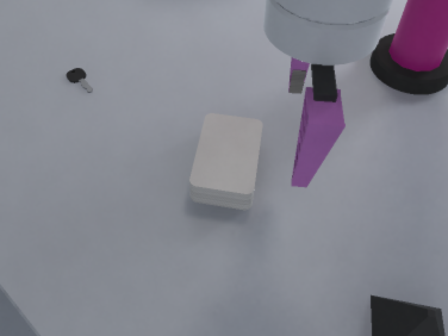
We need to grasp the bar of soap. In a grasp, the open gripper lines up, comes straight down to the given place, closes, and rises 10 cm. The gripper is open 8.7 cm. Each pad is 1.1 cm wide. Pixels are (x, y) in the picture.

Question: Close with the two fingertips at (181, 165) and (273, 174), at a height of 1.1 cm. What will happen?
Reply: It's held firmly, and lifts cleanly.
